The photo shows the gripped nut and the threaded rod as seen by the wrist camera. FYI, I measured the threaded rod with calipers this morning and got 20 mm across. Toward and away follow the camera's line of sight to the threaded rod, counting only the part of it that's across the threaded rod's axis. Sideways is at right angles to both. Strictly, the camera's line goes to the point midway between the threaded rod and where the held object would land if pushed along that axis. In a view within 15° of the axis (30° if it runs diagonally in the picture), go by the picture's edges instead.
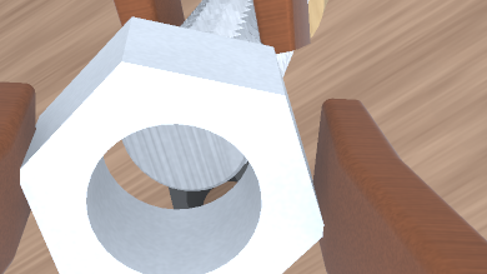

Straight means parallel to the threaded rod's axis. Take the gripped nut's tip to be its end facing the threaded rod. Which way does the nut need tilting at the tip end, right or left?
Right

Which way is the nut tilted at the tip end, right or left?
Left
